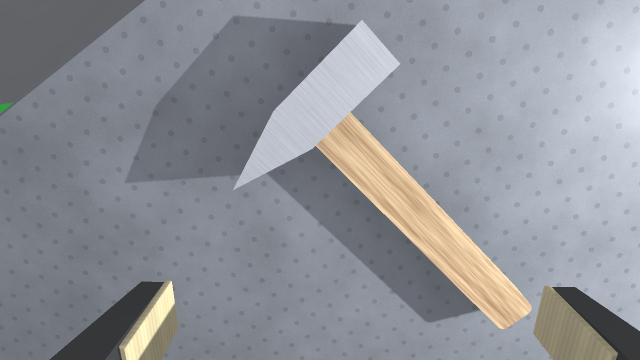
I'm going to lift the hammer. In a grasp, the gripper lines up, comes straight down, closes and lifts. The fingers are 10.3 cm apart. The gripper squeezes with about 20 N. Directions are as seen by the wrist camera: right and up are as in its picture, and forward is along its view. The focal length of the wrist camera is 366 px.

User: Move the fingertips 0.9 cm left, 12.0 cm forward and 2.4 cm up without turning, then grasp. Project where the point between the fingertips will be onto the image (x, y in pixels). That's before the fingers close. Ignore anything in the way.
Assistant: (321, 200)

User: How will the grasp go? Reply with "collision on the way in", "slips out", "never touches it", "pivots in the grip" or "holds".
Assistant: collision on the way in

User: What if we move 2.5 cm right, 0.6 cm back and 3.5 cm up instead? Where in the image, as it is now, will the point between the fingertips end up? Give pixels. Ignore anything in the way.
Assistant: (451, 183)

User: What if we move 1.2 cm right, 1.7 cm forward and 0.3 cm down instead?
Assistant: (387, 296)

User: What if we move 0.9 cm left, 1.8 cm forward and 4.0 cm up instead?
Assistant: (323, 169)
